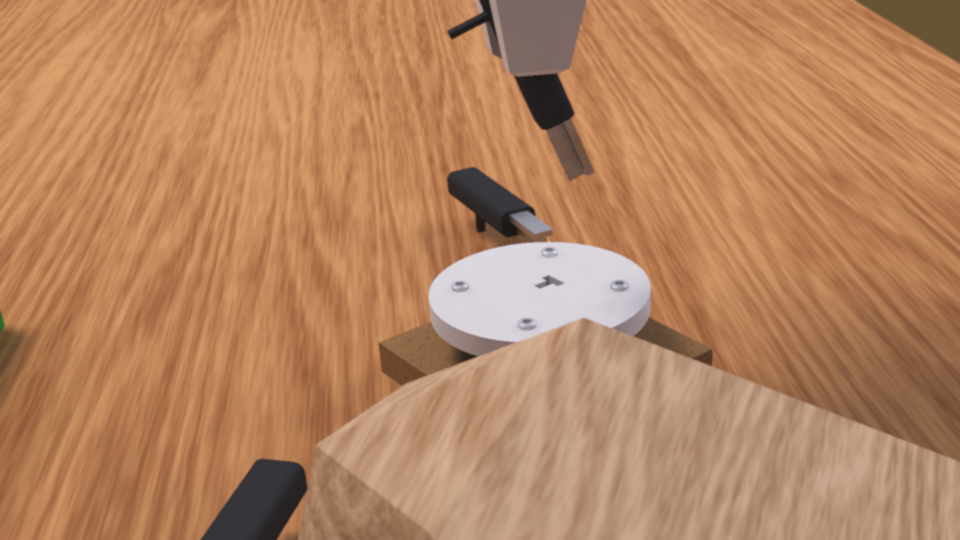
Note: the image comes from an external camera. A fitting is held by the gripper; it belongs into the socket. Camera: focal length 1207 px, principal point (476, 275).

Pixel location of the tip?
(579, 174)
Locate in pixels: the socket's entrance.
(546, 282)
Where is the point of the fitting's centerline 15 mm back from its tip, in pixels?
(556, 121)
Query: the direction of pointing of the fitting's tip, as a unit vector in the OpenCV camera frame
[0.41, 0.78, 0.47]
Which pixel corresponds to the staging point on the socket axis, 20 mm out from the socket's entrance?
(543, 210)
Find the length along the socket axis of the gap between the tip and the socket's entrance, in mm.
30.5
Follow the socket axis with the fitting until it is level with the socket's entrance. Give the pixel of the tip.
(583, 287)
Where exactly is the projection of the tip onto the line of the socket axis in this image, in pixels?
(542, 170)
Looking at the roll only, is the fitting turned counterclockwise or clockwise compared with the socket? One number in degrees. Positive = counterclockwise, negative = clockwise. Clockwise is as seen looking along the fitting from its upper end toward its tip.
-24.5
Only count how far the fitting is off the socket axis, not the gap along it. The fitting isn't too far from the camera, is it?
No, it isn't.
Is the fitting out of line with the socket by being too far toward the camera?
Yes
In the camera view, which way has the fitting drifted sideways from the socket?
To the right
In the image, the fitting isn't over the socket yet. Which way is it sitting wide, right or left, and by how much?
Right, 9.1 mm
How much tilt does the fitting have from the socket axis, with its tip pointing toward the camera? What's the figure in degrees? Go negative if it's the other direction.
-6.1
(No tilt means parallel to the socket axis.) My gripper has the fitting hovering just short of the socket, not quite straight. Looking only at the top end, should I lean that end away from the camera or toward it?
Away from the camera.
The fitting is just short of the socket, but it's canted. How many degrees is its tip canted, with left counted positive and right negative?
-20.2°
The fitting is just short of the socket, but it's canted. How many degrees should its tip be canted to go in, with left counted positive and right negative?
+20.2°
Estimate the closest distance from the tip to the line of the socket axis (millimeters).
9.7
